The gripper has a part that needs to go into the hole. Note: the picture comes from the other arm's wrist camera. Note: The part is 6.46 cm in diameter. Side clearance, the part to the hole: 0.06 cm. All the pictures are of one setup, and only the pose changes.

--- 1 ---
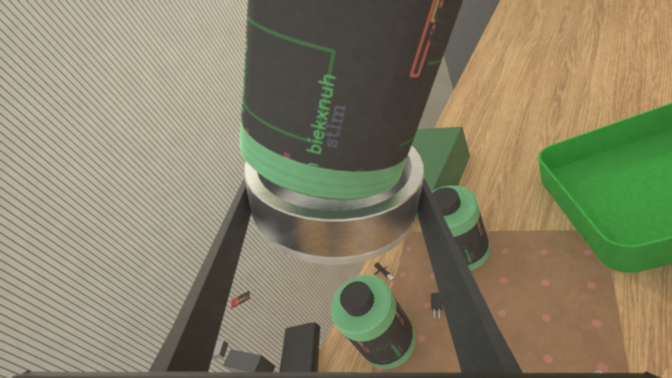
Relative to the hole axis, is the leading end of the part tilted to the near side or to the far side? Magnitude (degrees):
4 degrees to the near side

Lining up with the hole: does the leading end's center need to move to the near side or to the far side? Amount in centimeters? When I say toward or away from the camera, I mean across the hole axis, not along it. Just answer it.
0.6 cm to the far side

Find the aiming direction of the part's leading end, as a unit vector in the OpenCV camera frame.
[-0.19, 0.82, 0.54]

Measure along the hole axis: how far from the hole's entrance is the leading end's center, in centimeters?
0.6 cm

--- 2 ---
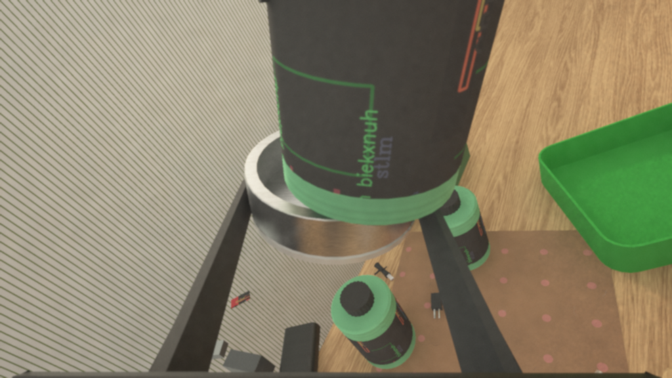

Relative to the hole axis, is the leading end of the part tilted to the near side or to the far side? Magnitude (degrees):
0 degrees

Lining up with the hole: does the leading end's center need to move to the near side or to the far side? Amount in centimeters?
1.4 cm to the far side

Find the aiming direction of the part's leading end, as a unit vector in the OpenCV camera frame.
[0.00, 0.79, 0.61]

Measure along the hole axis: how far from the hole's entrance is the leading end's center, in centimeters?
0.4 cm

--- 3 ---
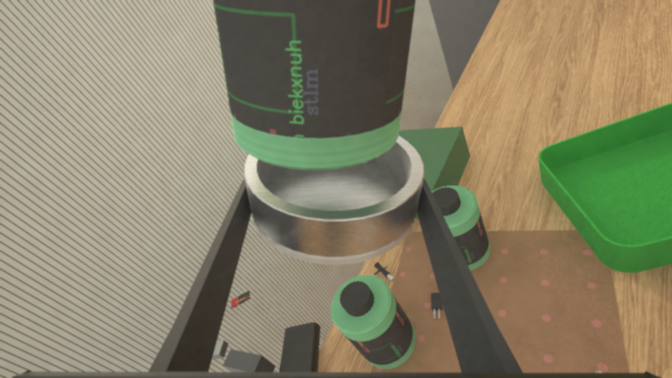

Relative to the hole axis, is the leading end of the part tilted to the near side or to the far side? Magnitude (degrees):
4 degrees to the near side

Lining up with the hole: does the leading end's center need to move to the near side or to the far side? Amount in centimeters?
0.1 cm to the far side

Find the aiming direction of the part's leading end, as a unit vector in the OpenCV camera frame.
[-0.01, 0.83, 0.55]

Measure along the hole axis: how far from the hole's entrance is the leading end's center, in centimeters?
1.4 cm

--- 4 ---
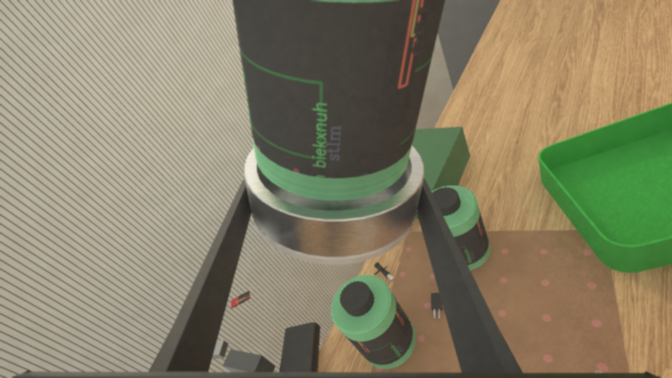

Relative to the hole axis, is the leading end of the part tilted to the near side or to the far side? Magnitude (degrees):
5 degrees to the far side

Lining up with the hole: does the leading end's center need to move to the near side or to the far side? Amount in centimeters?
0.2 cm to the near side

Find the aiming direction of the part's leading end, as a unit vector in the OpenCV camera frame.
[-0.03, 0.73, 0.68]

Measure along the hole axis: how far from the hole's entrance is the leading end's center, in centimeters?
0.3 cm
